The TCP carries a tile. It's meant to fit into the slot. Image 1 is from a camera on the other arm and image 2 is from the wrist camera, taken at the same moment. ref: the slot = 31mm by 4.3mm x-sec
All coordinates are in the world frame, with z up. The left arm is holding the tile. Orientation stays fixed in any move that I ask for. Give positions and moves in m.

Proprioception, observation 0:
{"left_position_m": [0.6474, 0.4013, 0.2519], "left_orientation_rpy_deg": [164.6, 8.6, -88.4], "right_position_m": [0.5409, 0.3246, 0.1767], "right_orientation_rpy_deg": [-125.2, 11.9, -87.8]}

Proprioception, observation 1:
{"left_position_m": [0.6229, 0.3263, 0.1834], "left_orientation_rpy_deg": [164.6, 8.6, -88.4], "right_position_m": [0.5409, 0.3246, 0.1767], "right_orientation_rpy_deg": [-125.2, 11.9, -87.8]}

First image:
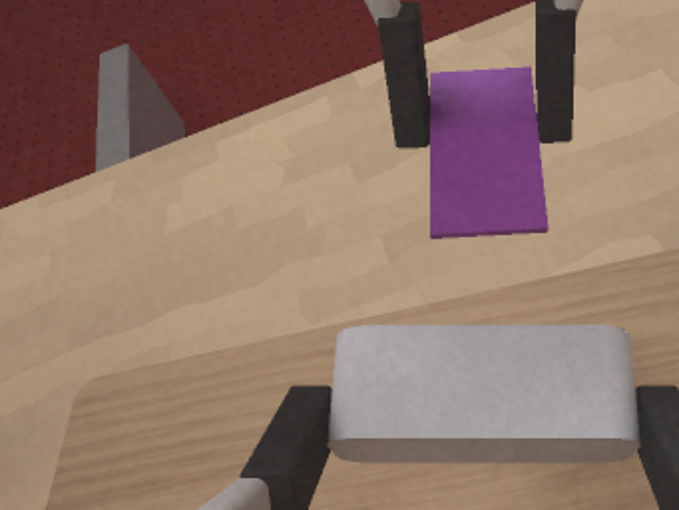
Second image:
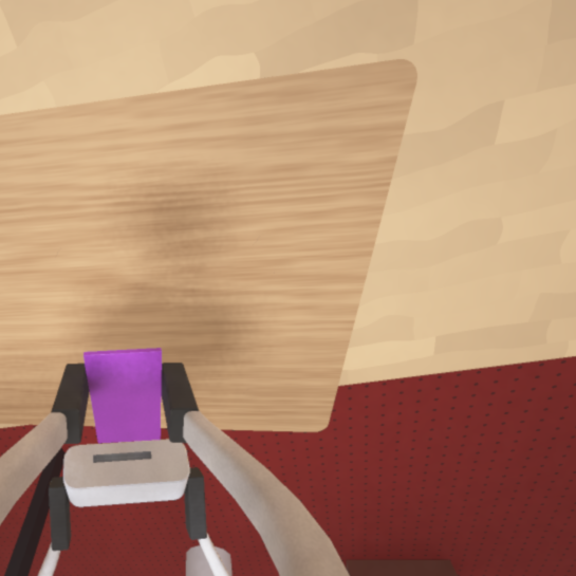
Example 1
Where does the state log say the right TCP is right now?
[0.5409, 0.3246, 0.1767]
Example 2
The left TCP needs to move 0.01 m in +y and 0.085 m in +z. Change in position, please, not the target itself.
[0.0000, 0.0100, 0.0850]
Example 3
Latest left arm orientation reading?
[164.6, 8.6, -88.4]
